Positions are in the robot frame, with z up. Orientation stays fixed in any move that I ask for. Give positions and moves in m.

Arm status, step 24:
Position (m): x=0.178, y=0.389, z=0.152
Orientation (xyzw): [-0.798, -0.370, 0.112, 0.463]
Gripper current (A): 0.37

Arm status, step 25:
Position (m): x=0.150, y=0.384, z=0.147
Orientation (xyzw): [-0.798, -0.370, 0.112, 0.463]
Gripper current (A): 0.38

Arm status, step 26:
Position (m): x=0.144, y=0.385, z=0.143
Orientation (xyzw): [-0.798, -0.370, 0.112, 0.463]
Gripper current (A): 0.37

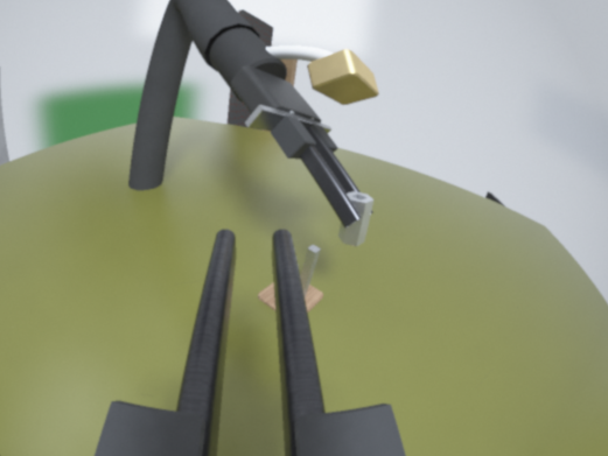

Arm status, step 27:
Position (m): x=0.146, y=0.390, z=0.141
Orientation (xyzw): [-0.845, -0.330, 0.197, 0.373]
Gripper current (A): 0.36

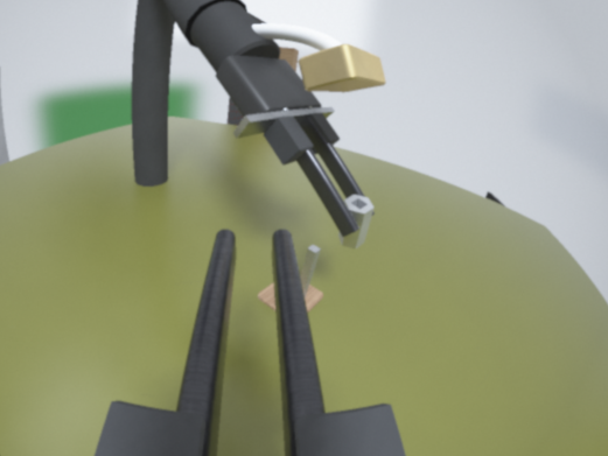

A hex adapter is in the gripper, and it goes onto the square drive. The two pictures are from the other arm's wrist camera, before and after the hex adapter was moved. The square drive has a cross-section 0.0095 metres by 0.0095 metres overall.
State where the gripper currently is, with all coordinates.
x=0.146, y=0.390, z=0.141
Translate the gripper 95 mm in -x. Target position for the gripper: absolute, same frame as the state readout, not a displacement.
x=0.051, y=0.390, z=0.141
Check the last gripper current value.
0.36 A
